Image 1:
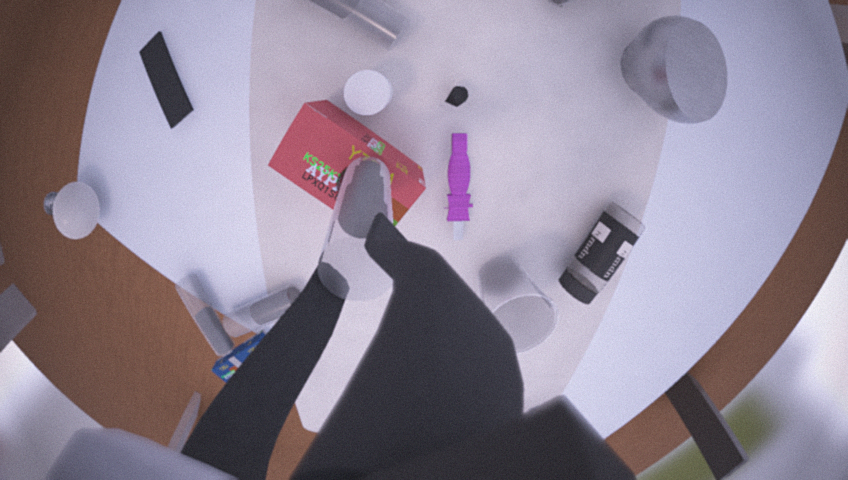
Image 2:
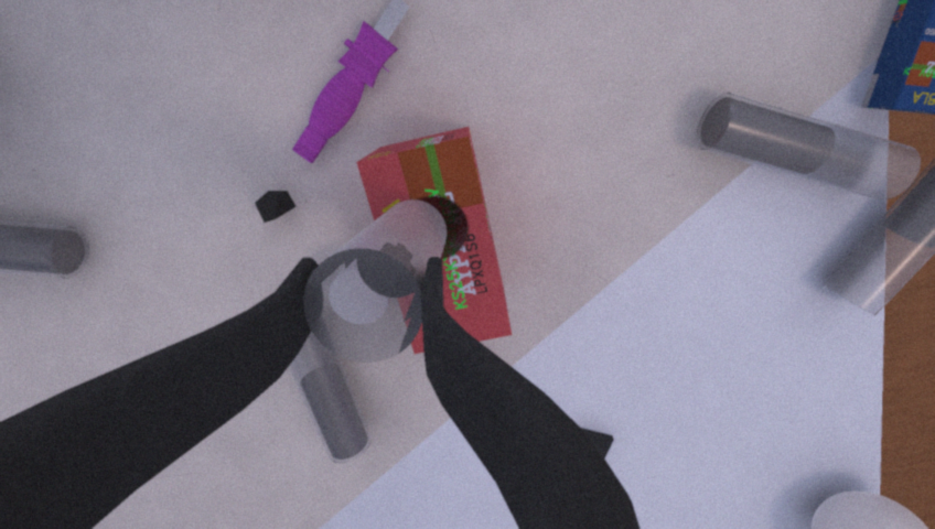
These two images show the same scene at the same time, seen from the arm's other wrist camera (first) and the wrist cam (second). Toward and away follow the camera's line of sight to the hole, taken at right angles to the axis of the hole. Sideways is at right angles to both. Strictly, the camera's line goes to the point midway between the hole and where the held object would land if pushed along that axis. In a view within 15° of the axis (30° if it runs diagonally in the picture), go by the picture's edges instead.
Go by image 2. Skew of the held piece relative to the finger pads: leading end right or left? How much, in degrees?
Right, 1°

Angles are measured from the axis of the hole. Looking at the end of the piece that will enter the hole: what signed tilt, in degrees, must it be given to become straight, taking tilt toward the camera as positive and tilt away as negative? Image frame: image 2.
5°

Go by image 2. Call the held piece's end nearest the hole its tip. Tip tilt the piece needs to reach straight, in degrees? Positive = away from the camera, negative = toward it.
-5°

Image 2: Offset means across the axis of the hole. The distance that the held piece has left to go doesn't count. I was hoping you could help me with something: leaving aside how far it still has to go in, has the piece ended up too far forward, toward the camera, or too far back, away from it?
back

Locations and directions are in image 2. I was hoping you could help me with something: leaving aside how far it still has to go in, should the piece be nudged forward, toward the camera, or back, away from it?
forward
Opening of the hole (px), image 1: (358, 186)
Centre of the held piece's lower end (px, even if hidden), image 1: (367, 177)
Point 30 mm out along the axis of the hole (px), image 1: (349, 205)
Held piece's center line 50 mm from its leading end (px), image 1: (362, 218)
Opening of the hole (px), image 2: (435, 229)
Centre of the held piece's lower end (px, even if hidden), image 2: (414, 231)
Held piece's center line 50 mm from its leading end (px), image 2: (392, 264)
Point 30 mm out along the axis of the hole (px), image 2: (428, 254)
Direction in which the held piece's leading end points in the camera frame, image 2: [0.01, -0.25, 0.97]
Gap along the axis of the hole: 1.3 mm
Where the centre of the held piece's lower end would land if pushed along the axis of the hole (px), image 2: (414, 230)
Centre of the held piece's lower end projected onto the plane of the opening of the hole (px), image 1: (367, 177)
